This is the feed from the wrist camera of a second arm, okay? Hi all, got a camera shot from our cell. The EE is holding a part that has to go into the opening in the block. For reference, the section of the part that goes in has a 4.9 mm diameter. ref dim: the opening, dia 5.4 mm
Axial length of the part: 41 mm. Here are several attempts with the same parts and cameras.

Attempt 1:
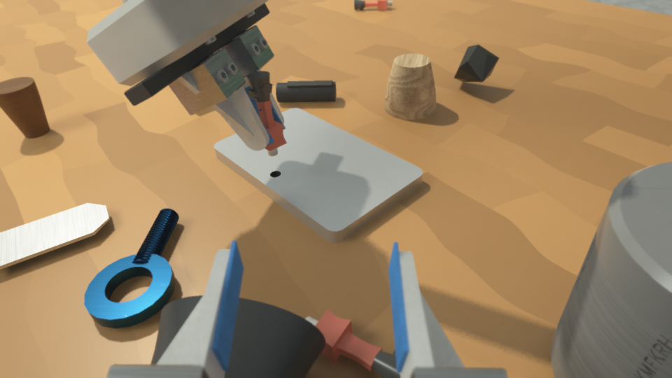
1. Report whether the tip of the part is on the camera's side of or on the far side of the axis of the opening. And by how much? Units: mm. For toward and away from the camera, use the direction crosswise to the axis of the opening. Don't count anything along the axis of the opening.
4.7 mm to the camera's side
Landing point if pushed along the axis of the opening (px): (277, 178)

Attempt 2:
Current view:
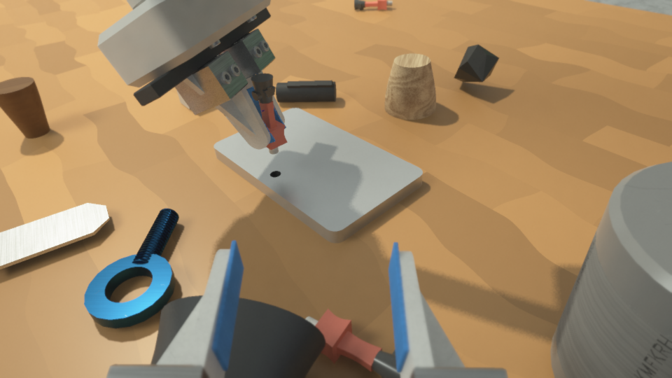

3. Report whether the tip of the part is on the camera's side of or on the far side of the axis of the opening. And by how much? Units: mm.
3.9 mm to the far side
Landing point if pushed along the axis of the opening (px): (277, 169)

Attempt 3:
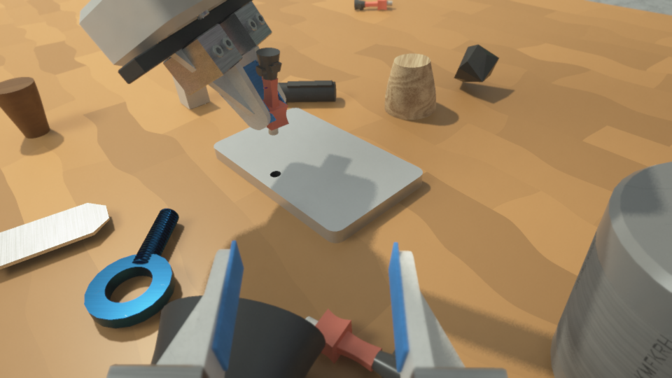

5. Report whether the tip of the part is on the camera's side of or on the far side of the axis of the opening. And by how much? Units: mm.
1.8 mm to the camera's side
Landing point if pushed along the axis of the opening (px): (280, 175)

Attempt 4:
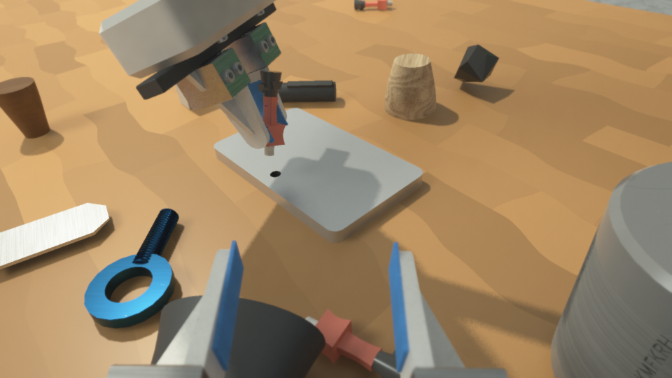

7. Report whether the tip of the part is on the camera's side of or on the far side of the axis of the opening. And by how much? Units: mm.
3.5 mm to the camera's side
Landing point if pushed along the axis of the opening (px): (273, 178)

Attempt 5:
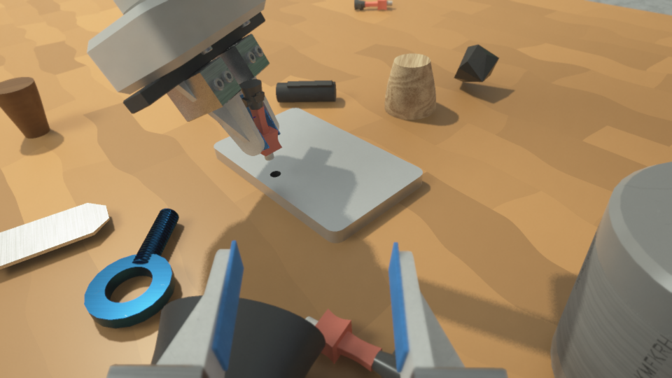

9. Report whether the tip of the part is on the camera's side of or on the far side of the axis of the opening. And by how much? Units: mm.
0.4 mm to the camera's side
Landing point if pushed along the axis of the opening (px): (272, 174)
